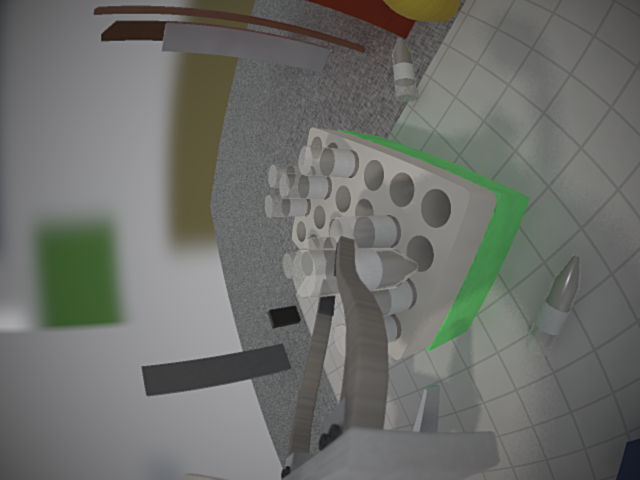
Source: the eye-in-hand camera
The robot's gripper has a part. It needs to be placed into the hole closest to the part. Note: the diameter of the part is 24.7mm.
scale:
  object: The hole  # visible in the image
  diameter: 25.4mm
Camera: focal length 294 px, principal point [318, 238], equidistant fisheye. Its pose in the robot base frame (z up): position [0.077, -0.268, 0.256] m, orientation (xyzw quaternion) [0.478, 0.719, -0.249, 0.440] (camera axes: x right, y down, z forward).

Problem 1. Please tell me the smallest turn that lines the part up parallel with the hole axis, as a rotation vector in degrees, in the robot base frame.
[-1, 4, 0]
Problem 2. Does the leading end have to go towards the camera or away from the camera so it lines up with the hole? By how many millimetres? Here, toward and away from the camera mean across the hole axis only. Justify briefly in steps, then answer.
Leading end at [414, 266], hole at [419, 253]
Gap along the axis ≈ 9.0 mm
Pushed straight in, it lands at [423, 264]
Its miss has a component of 2.1 px towards the camera
Scale that way ≈ 1.08 px/mm
Offset = 2.1 / 1.08 = 1.9 mm
Answer: Away, 1.9 mm
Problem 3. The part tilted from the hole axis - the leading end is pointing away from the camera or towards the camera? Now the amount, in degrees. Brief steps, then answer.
If it were straight, the part would be seen about 43° from end-on
It's seen about 41° from end-on
Its tail end leans 43 - 41 = 2° towards the camera, so its leading end points away from the camera
Answer: Away, 2°
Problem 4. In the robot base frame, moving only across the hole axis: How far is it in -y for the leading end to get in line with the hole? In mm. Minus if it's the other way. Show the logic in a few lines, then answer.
Move down in the image ≈ -8.0 mm, along [0.82, 0.58, 0.00]
Move away from the camera ≈ 2.0 mm, along [0.58, -0.82, 0.00]
y: -8.0 × 0.58 + 2.0 × -0.82 = -6.3 mm
Answer: 6.3
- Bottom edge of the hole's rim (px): [422, 271]
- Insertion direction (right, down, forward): [0.87, -0.06, 0.49]
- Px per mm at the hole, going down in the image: 1.5
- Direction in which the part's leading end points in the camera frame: [0.86, 0.02, 0.51]
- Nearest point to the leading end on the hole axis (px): [410, 255]
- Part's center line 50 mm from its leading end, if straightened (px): [354, 277]
